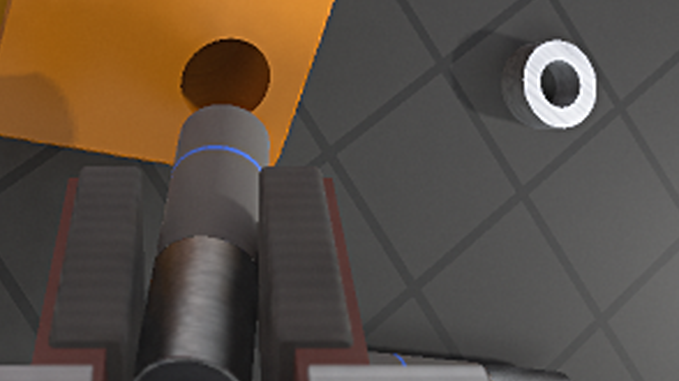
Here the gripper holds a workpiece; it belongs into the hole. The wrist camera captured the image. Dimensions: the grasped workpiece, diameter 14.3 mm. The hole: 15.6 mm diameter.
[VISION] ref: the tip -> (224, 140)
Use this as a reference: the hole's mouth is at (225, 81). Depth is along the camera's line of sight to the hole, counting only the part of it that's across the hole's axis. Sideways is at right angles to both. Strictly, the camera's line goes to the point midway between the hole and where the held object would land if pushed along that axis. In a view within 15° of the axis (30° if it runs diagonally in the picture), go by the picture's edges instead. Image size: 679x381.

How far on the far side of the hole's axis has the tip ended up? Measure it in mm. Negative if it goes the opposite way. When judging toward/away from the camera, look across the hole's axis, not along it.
2
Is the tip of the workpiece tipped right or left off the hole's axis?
right
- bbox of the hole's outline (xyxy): [180, 38, 270, 122]
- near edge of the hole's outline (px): (206, 44)
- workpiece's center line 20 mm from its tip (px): (212, 227)
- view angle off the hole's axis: 28.9°
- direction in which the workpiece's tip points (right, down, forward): [0.10, -0.46, 0.88]
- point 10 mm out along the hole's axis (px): (240, 107)
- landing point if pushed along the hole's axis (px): (205, 102)
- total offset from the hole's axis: 5 mm
